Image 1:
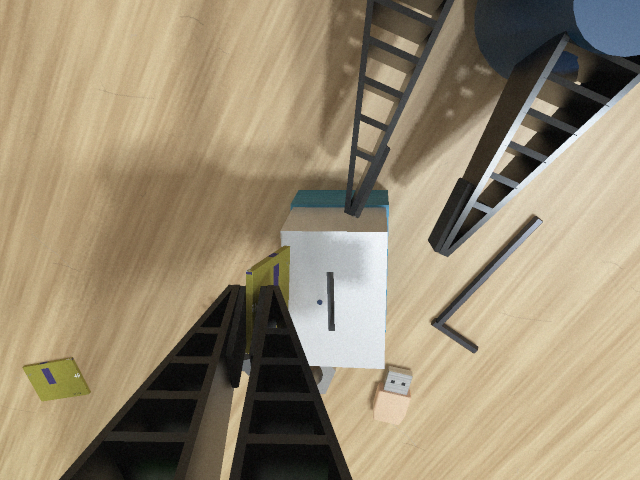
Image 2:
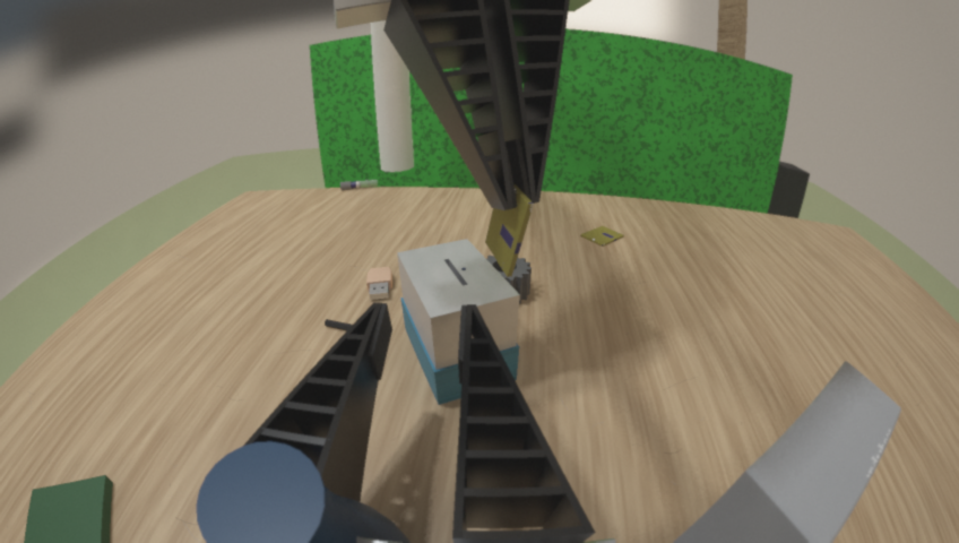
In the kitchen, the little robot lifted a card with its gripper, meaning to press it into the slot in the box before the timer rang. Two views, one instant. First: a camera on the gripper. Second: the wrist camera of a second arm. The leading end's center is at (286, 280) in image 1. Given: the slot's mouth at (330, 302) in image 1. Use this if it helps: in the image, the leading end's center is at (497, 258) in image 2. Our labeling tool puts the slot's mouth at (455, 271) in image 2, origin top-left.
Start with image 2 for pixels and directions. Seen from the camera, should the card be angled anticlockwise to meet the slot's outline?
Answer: Yes
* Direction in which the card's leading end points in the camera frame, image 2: [-0.19, 0.79, 0.58]
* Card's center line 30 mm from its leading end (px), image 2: (515, 192)
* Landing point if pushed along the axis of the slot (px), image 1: (291, 267)
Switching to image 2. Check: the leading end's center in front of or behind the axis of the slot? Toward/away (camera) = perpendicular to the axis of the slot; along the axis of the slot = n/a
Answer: In front
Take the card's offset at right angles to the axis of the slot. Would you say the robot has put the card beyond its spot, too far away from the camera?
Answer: No
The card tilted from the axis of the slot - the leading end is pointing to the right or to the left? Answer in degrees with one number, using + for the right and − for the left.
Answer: -11.2
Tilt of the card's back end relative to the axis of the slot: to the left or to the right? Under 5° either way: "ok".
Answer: Right
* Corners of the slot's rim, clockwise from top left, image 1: (326, 272), (333, 272), (334, 331), (328, 330)
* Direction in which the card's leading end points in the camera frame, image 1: [0.25, -0.20, 0.95]
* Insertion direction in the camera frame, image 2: [0.01, 0.87, 0.50]
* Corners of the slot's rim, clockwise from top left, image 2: (443, 259), (448, 258), (468, 284), (462, 285)
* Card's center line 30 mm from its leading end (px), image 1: (251, 310)
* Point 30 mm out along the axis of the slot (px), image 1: (321, 350)
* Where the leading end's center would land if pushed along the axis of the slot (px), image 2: (497, 279)
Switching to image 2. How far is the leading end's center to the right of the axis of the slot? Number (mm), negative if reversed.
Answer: 18
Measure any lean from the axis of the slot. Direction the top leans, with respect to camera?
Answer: Toward the camera.
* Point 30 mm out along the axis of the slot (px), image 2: (452, 207)
